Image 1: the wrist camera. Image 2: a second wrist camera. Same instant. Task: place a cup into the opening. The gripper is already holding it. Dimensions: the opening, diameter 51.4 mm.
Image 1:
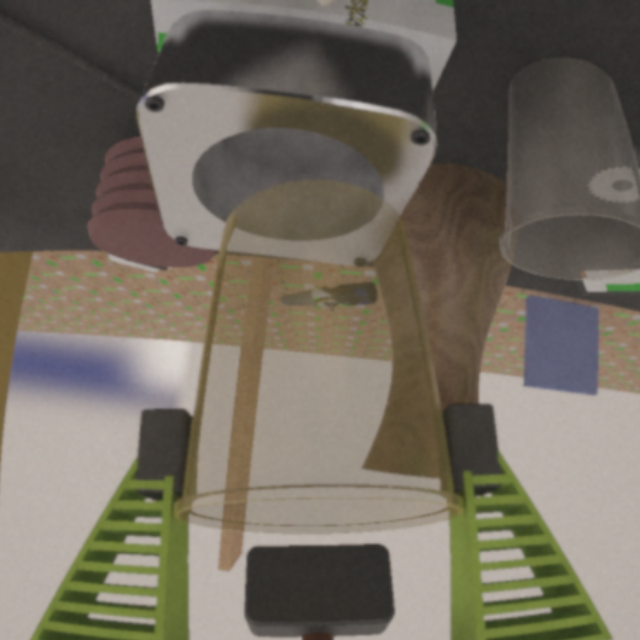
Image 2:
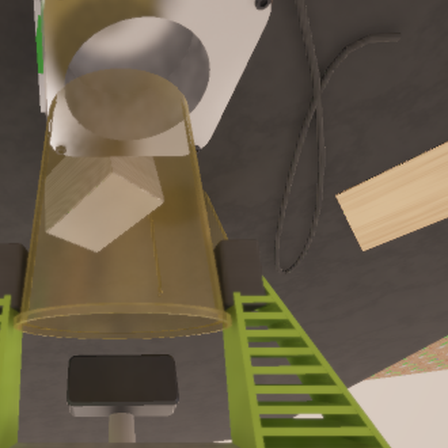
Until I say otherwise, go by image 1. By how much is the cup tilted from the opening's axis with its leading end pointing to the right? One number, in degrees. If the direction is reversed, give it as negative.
-5
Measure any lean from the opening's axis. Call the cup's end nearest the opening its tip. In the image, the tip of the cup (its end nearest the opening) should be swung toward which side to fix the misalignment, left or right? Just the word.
right
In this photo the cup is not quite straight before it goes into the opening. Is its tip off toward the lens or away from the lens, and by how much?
Away from the lens, 8°
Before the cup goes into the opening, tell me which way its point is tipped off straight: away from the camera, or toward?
Away
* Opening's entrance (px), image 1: (287, 192)
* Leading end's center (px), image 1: (314, 243)
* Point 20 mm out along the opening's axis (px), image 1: (279, 256)
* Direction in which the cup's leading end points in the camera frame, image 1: [-0.01, -0.94, 0.33]
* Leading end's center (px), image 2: (118, 121)
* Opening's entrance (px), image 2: (136, 89)
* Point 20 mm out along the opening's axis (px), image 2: (145, 131)
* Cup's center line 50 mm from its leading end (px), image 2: (120, 265)
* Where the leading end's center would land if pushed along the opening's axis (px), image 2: (113, 90)
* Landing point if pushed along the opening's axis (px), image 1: (318, 195)
